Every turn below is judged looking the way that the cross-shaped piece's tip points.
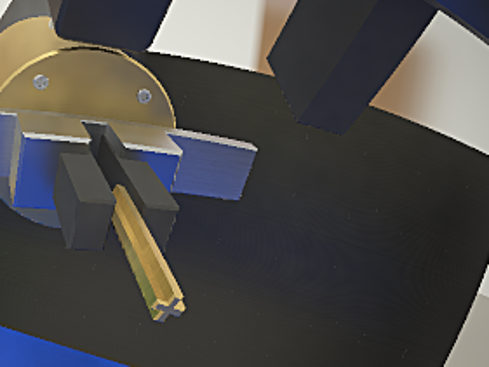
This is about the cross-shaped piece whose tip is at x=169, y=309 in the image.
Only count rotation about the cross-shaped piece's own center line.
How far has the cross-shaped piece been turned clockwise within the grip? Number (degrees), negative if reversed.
-17.0
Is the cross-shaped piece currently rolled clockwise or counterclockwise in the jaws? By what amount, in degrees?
counterclockwise, 17.0°
